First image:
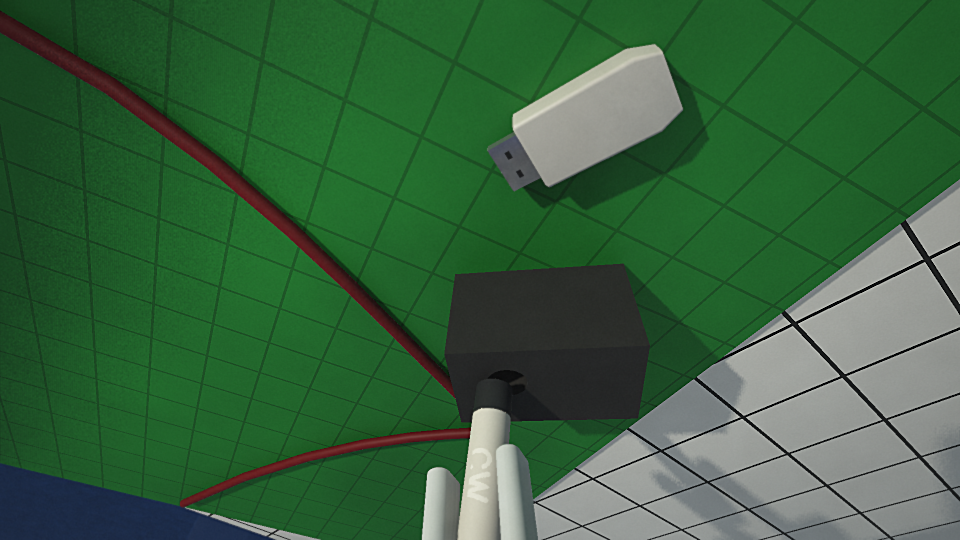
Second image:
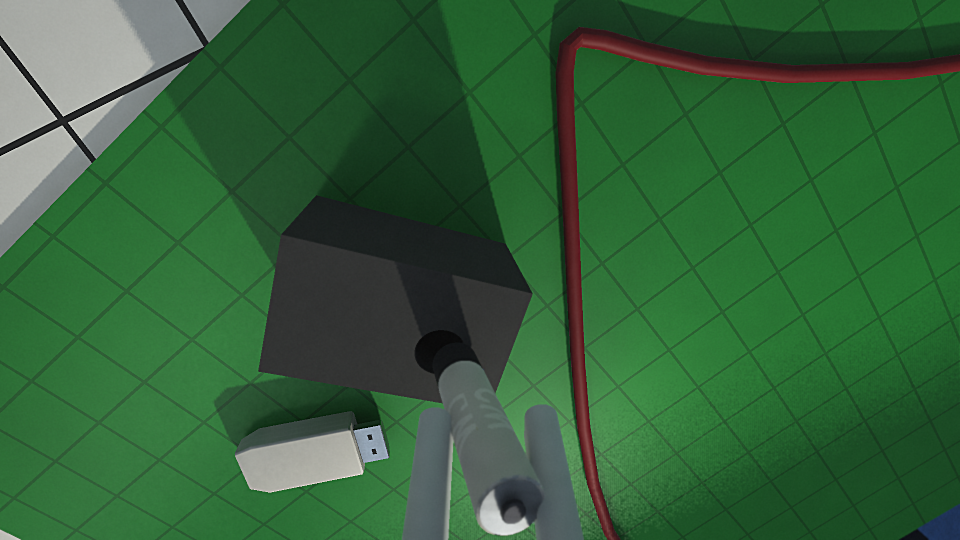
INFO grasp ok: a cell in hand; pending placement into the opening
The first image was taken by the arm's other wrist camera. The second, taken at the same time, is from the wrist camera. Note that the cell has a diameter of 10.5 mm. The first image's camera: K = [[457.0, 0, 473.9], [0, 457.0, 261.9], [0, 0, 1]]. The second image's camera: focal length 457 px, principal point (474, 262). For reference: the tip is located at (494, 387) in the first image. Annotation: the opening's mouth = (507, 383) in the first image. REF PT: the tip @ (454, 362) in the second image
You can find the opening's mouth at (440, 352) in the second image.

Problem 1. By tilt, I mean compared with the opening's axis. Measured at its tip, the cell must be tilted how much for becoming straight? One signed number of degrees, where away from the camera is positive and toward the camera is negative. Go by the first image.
+7°
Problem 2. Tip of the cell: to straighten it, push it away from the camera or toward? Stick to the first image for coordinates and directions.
Away
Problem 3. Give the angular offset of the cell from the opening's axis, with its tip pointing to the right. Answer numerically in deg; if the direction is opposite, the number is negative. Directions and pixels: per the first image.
4
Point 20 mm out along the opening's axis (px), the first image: (507, 446)
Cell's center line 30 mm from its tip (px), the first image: (483, 497)
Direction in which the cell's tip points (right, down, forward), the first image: [0.12, -0.72, 0.69]
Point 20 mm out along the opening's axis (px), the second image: (444, 408)
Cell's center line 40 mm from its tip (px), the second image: (503, 487)
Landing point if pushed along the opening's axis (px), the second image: (454, 358)
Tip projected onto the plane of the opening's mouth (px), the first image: (494, 381)
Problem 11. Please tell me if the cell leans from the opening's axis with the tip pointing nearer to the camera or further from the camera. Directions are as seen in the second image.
Further
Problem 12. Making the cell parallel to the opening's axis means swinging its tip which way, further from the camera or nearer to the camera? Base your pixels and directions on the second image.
Nearer
